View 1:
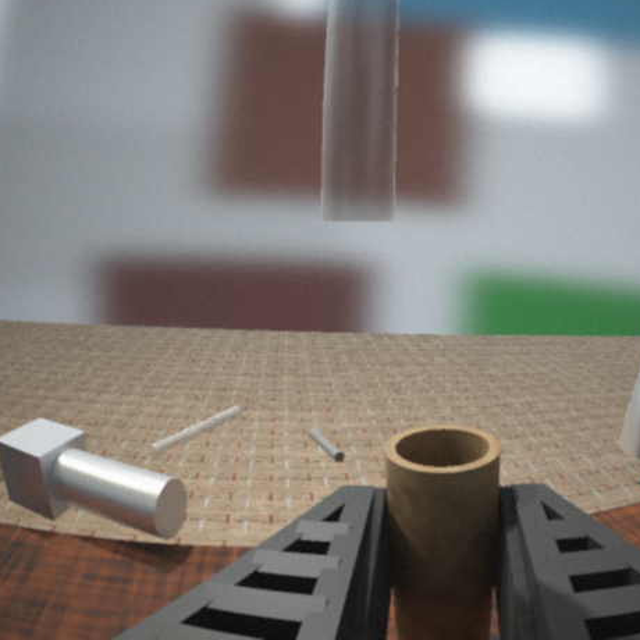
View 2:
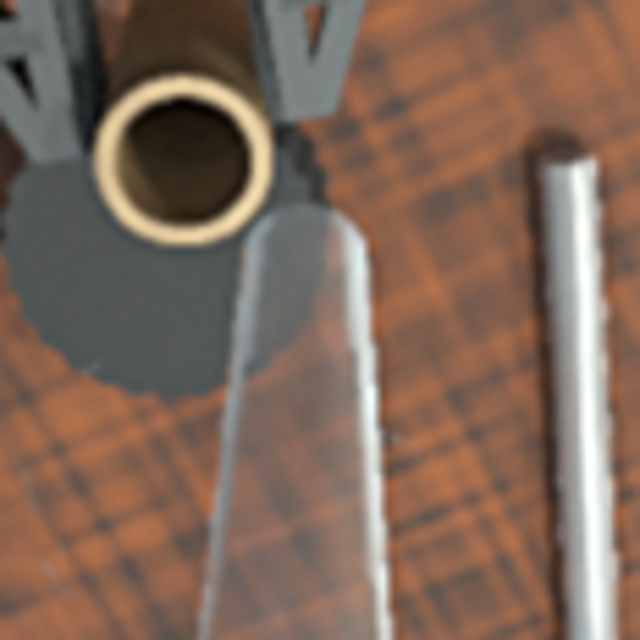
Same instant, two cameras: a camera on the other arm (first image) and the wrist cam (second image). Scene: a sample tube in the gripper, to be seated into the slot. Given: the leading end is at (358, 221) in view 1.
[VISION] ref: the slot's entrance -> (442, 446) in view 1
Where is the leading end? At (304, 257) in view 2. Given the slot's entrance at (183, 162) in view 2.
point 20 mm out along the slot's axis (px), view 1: (440, 288)
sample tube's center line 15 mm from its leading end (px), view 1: (360, 96)
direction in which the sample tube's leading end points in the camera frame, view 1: [-0.01, 0.98, 0.17]
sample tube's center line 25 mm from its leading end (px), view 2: (300, 400)
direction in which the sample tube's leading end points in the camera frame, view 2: [0.07, -0.28, 0.96]
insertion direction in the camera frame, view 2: [0.03, -0.31, 0.95]
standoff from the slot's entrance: 28 mm
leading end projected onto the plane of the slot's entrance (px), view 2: (292, 135)
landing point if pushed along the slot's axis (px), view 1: (367, 448)
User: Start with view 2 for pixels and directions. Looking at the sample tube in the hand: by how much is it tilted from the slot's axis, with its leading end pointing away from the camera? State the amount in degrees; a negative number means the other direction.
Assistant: 2
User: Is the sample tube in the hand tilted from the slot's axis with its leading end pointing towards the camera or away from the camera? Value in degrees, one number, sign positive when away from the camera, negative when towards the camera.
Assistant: 2
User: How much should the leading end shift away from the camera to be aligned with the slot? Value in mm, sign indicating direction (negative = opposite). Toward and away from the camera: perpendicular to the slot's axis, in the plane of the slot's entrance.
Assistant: 2
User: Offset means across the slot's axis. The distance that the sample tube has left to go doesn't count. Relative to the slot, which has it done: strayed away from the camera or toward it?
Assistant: toward
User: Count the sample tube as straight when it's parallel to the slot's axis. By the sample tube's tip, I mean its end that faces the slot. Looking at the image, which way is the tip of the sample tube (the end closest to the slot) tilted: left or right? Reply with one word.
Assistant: right
